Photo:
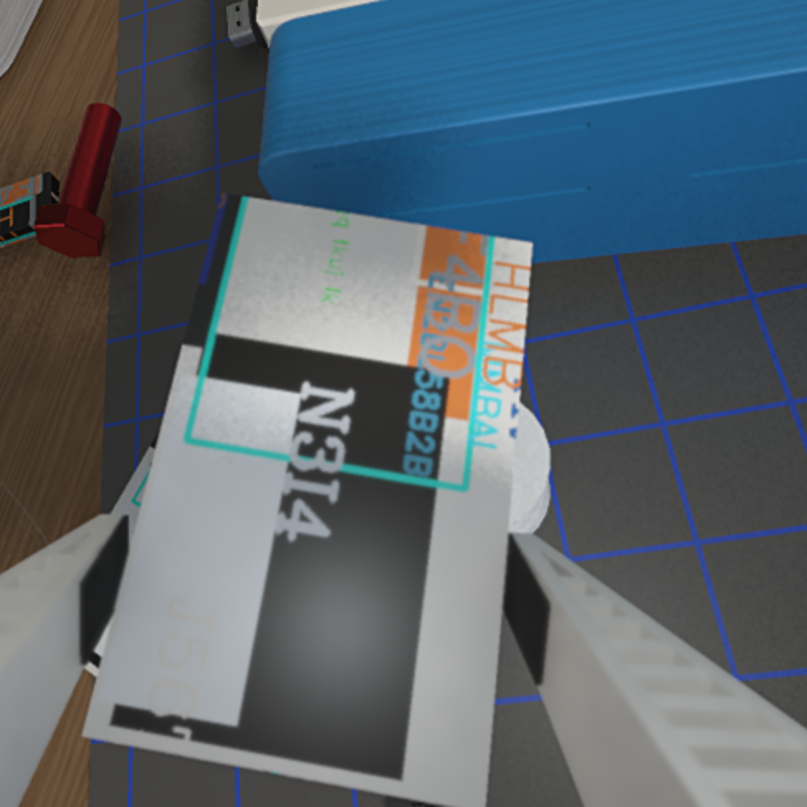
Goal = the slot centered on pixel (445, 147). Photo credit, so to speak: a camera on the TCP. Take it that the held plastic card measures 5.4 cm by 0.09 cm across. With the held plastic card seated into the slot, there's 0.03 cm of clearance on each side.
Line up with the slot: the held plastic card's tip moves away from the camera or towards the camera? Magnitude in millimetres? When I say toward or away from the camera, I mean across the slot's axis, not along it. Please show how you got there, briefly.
Tip at [375, 218], slot at [445, 147]
Gap along the axis ≈ 24.2 mm
Pushed straight in, it lands at [377, 106]
Its miss has a component of 42.8 px towards the camera
Scale that way ≈ 3.42 px/mm
Offset = 42.8 / 3.42 = 12.5 mm
Final answer: away, 12.5 mm

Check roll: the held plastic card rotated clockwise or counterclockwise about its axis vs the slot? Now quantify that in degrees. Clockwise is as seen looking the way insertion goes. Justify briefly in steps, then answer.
Across its tip, its midline runs from [229, 194] to [523, 242]
Matched to the slot, that would run from [241, 220] to [528, 215]
So it's rolled about 19° clockwise
Final answer: clockwise, 19°

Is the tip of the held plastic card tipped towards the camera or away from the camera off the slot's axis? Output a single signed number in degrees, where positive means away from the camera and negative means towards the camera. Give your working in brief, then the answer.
If it were straight, the held plastic card would be seen about 57° from end-on
It's seen about 59° from end-on
Its tail end leans 59 - 57 = 2° away from the camera, so its tip points towards the camera
Final answer: -2

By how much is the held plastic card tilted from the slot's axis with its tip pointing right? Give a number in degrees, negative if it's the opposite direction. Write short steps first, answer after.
Tip at [375, 218]
50 mm back along its center line: [326, 505]
If it were straight, that would be at [369, 508]
The difference has a component of 43.4 px left
At about 6.74 px/mm, that's 43.4 / 6.74 = 6.4 mm
Its tail end leans asin(6.4 / 50) = 7° that way, so its tip points right
Final answer: 7

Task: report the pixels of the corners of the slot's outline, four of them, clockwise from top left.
[316, 164], [585, 123], [585, 128], [318, 168]

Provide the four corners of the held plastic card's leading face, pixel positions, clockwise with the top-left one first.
[229, 193], [524, 240], [523, 243], [230, 196]

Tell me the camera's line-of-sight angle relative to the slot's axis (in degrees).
52°

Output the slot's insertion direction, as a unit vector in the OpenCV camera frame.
[0.04, -0.92, 0.40]

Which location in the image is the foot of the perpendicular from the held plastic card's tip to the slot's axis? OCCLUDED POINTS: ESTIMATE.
[447, 254]

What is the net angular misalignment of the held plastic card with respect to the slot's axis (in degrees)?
7°
